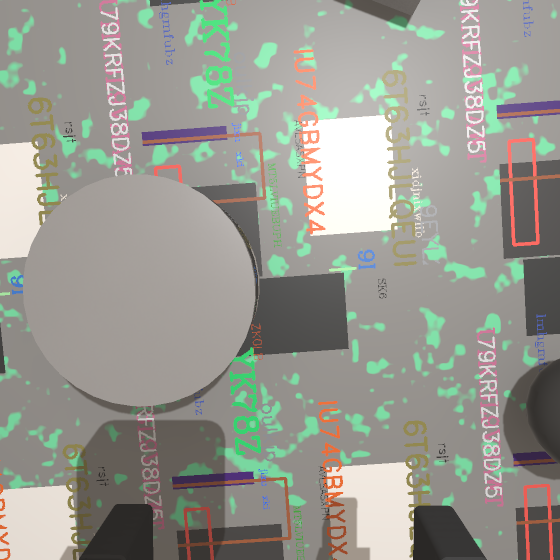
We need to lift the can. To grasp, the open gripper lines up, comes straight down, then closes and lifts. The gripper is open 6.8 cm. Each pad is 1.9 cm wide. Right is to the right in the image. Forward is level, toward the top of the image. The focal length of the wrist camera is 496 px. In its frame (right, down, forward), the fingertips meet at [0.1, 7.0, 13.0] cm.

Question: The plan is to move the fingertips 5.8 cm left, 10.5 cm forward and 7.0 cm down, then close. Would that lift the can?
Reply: No.

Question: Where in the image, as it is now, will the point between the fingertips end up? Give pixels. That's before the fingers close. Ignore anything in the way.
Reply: [135, 179]
